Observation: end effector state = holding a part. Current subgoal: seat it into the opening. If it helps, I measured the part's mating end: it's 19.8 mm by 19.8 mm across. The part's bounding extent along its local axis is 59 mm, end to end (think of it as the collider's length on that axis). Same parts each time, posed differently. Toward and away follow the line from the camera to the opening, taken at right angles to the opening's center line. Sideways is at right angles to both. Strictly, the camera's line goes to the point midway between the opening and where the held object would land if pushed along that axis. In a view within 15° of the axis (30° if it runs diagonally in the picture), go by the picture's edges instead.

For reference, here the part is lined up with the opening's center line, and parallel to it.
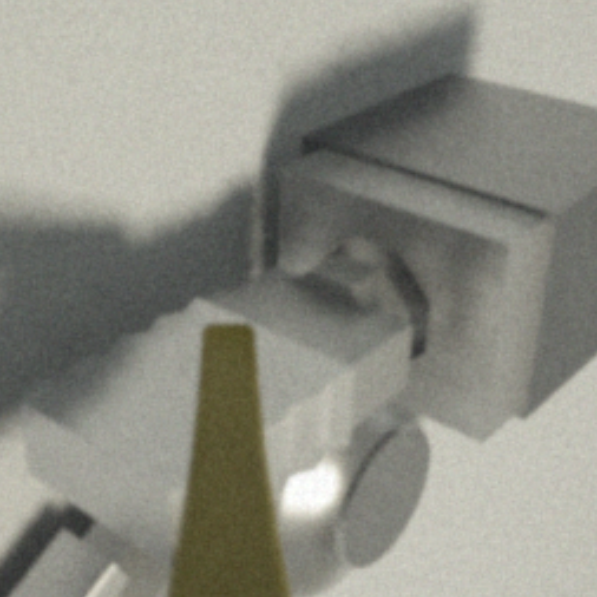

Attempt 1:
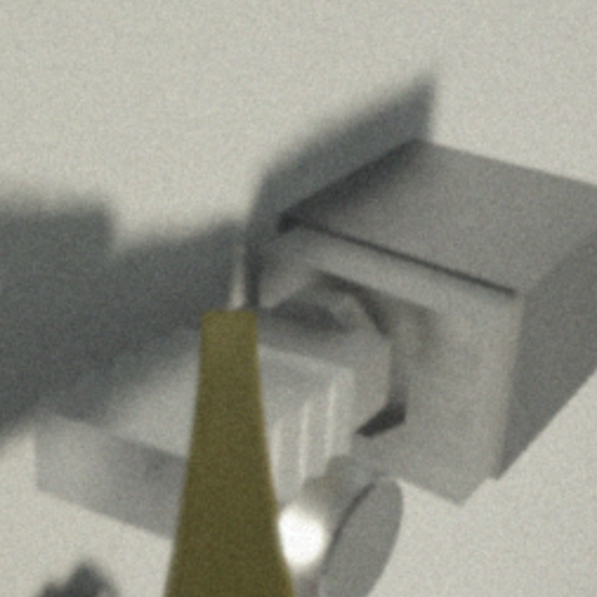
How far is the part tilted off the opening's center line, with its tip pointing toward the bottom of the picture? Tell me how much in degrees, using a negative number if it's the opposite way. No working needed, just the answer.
2
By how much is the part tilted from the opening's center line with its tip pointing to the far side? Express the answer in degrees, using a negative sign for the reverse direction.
12
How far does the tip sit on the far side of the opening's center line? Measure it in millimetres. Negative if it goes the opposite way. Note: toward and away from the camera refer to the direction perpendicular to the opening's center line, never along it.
-5
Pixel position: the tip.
(328, 343)

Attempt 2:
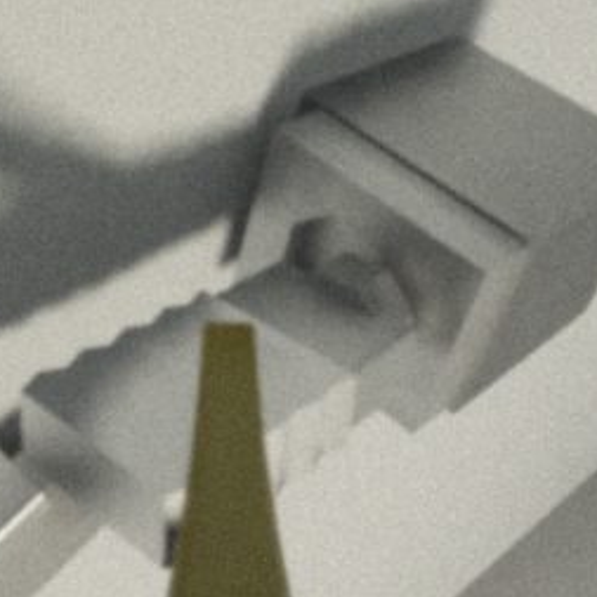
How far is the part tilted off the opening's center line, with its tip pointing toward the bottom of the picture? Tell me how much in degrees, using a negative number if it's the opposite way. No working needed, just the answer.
0
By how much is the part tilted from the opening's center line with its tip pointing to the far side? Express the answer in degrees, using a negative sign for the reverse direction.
-1
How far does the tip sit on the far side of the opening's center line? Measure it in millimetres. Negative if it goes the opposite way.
-3
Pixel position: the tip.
(363, 310)

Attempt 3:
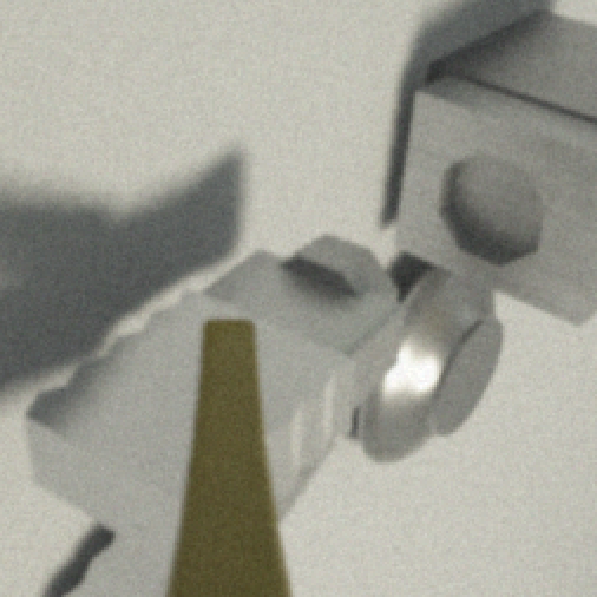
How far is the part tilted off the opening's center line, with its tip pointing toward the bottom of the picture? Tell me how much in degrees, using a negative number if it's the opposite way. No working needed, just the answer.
-4
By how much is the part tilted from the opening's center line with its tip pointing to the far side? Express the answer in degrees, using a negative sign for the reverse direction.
1
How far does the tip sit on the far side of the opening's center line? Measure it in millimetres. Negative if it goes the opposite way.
-4
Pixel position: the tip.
(346, 289)

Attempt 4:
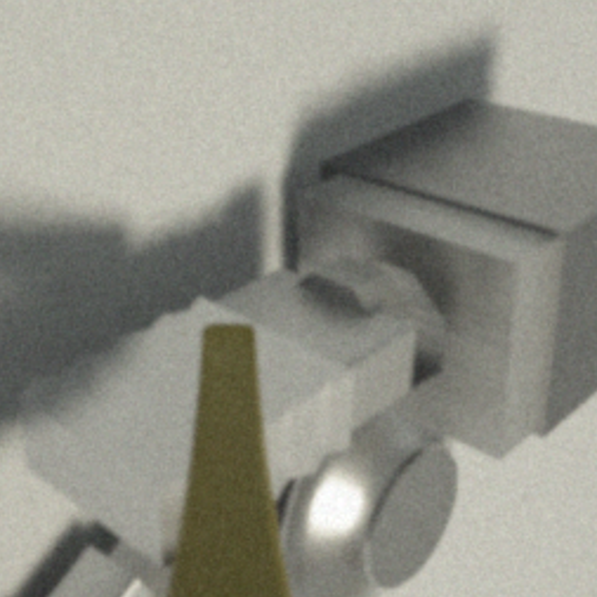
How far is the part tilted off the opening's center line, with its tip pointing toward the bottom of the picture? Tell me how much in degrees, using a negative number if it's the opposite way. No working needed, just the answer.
0
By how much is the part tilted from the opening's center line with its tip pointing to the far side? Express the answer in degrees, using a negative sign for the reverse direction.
0
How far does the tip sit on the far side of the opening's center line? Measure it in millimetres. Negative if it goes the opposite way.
-4
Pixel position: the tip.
(365, 314)

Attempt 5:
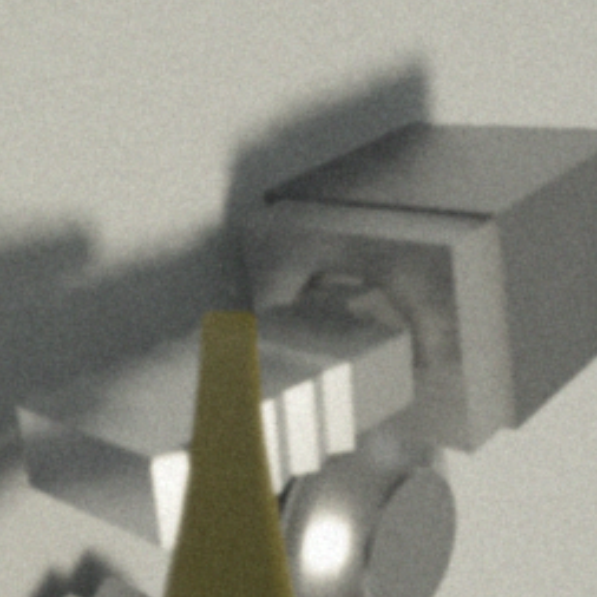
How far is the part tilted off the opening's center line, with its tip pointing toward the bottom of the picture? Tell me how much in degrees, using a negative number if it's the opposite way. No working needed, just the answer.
6
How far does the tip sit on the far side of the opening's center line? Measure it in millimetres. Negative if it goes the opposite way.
-5
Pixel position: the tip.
(364, 339)
